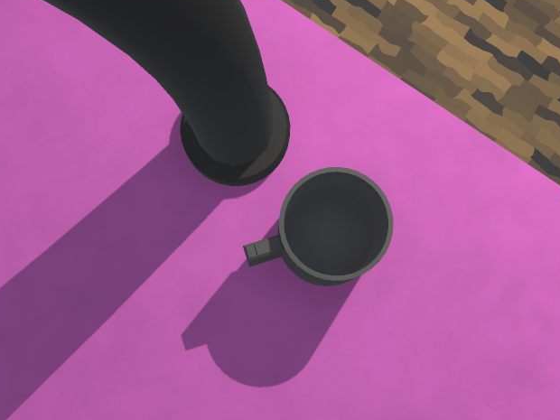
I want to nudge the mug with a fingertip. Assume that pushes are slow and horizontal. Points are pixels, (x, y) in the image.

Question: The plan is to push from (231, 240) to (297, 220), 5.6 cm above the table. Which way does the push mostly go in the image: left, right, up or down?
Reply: right

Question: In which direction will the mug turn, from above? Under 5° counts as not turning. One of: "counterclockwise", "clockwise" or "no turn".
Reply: clockwise
